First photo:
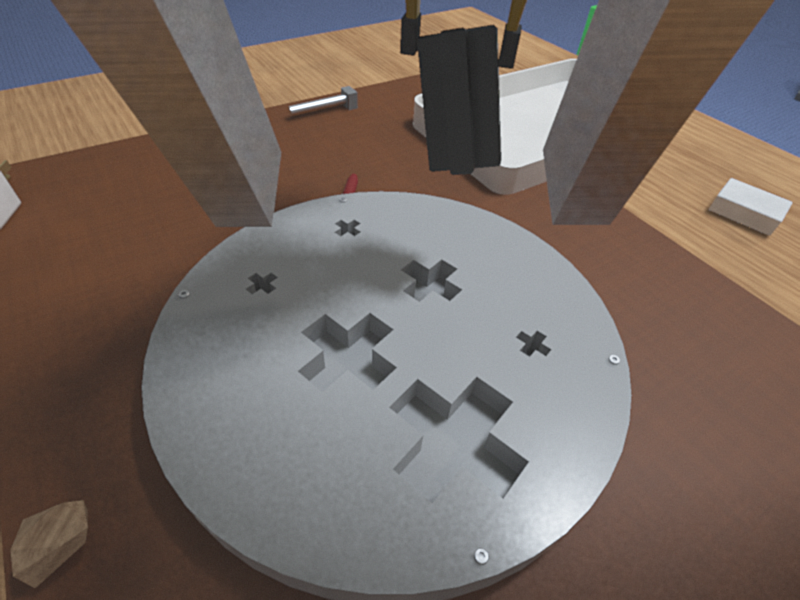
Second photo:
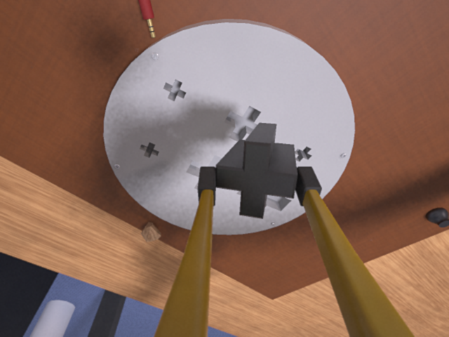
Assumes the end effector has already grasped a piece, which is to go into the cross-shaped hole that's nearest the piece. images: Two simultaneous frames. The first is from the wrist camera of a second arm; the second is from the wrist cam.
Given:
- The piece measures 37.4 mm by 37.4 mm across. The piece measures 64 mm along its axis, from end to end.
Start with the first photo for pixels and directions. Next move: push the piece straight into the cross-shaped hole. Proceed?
Not yet. Swing the piece's rear end 13° right and 21° to the near side, pivoting on its tip. Roll it 28° clockwise, as seen from its rear end. Shift the piece 10.0 mm left and 17.6 mm to the near side. Then slide it straight in.

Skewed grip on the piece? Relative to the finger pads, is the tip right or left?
right
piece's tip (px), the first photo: (465, 167)
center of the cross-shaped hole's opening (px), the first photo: (431, 279)
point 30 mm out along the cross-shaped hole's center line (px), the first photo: (436, 242)
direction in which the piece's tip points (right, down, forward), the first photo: [0.12, 0.90, 0.43]
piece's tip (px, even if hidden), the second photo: (265, 149)
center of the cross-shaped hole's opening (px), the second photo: (244, 125)
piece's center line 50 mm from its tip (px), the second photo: (257, 172)
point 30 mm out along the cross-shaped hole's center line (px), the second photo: (246, 141)
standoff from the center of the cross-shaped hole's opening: 69.5 mm
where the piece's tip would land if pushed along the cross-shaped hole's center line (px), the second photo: (255, 107)
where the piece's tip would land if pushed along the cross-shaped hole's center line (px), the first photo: (449, 262)
